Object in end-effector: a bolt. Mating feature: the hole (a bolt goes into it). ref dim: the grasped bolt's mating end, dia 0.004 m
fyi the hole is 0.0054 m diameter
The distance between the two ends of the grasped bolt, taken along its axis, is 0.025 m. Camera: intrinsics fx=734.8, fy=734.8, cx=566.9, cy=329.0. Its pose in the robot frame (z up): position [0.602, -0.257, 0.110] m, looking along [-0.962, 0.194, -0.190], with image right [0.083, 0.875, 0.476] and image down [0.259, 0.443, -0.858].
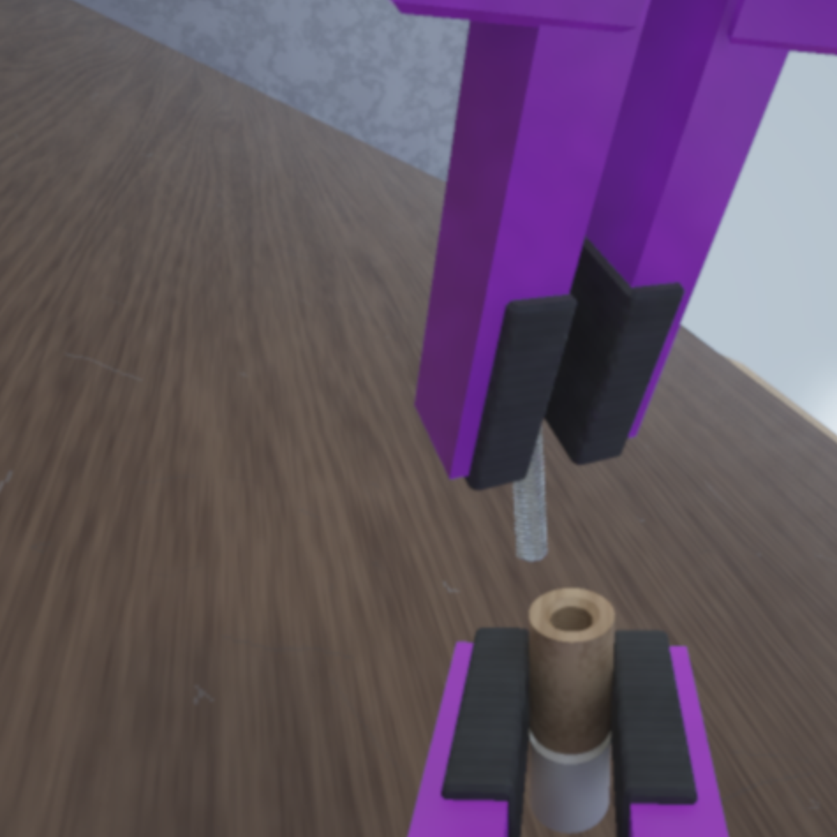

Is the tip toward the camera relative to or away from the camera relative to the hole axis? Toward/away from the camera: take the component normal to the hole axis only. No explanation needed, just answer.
away

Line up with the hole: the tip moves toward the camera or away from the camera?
toward

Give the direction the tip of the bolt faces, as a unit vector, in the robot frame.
[0.03, 0.50, -0.86]

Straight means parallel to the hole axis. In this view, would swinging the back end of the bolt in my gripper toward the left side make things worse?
Yes

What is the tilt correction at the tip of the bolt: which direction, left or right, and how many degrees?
Left, 2°

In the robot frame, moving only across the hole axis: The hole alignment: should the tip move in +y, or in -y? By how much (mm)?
4.1 mm +y

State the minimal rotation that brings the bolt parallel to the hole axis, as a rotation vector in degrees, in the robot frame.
[-2, 1, 0]

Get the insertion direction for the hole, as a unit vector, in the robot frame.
[0.01, 0.47, -0.88]
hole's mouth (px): (571, 613)
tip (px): (532, 553)
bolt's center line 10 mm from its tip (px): (528, 482)
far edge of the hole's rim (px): (571, 600)
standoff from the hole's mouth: 4.9 mm
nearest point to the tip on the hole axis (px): (572, 578)
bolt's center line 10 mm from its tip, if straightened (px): (531, 483)
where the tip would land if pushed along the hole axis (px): (532, 587)
